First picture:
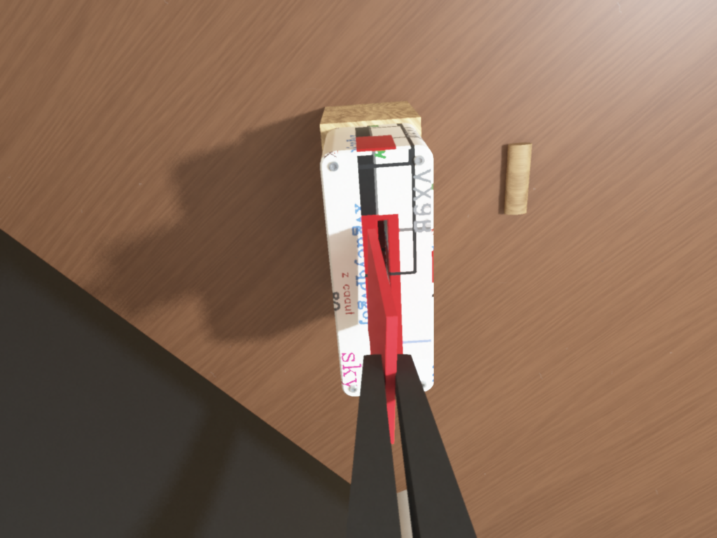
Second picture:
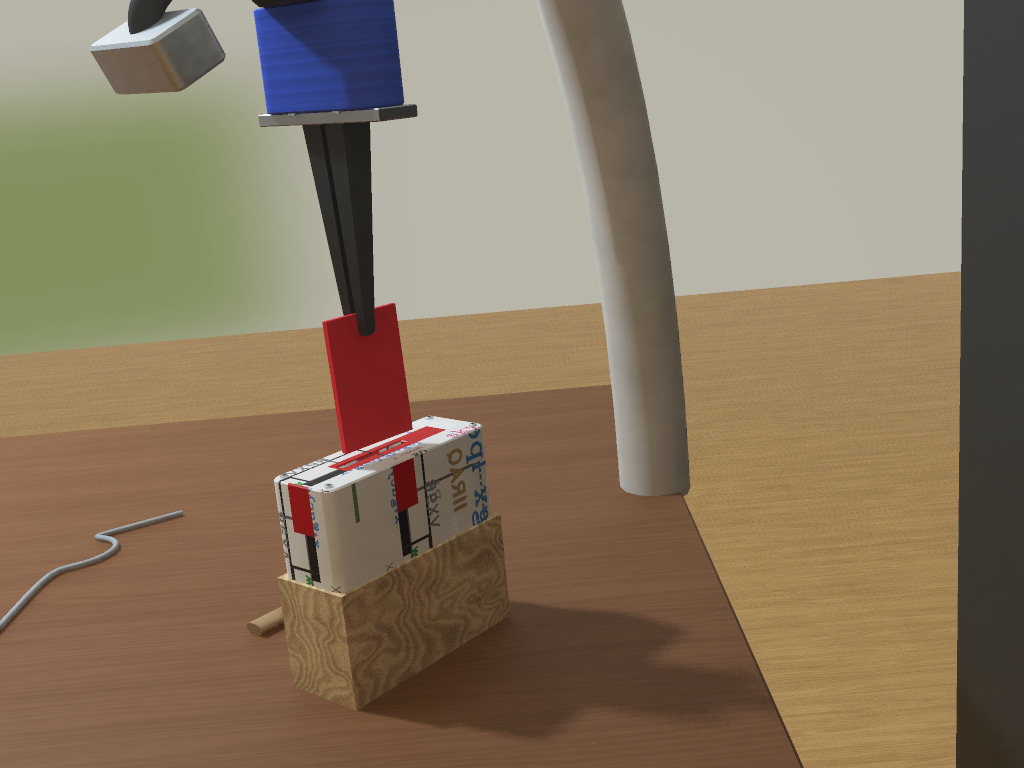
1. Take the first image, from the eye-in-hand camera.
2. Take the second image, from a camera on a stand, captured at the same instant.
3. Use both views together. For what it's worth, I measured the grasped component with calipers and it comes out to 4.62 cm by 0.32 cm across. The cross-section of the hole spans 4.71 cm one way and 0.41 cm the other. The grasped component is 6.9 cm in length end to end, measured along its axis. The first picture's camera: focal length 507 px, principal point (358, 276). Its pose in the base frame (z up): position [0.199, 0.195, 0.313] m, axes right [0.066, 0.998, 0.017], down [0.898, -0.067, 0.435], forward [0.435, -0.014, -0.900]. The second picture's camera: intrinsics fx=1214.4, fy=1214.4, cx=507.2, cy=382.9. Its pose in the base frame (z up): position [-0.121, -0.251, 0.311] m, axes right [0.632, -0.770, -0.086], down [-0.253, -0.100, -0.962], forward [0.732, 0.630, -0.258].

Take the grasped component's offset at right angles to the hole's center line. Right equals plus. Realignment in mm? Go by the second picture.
-3.9 mm

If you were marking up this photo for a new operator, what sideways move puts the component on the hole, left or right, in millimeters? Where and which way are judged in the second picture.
Left, 3.9 mm

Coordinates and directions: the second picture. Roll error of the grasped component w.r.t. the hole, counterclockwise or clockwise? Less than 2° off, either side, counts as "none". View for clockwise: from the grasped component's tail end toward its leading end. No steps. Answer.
Clockwise

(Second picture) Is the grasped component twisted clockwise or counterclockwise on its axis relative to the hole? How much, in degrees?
Clockwise, 3.3°

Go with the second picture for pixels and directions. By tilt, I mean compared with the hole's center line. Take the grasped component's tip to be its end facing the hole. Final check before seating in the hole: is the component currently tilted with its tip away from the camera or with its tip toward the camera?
It is tilted with its tip 1.9° toward the camera.

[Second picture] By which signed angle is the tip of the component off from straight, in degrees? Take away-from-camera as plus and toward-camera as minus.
-1.9°

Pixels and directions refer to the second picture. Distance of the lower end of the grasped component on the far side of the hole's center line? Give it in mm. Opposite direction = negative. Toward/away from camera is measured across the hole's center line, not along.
-4.7

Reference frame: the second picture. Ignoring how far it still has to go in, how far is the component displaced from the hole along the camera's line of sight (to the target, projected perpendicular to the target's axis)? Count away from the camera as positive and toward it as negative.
-4.7 mm

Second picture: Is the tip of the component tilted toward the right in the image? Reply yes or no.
yes
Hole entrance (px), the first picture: (384, 272)
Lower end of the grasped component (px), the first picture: (371, 281)
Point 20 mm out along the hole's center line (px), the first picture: (387, 294)
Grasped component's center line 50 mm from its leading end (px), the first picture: (383, 348)
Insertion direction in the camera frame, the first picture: [-0.02, -0.44, 0.90]
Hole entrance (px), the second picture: (372, 453)
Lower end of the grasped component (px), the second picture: (378, 441)
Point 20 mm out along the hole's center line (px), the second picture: (368, 417)
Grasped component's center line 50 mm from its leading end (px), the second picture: (364, 348)
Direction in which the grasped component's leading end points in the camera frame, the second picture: [0.12, 0.97, 0.23]
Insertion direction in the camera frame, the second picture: [0.09, 0.96, 0.26]
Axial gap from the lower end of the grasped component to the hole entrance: 7.9 mm
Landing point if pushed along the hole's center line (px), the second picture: (380, 455)
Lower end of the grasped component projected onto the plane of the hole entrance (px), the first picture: (370, 272)

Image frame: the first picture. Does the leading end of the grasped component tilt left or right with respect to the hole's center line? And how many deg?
Left, 2.4°
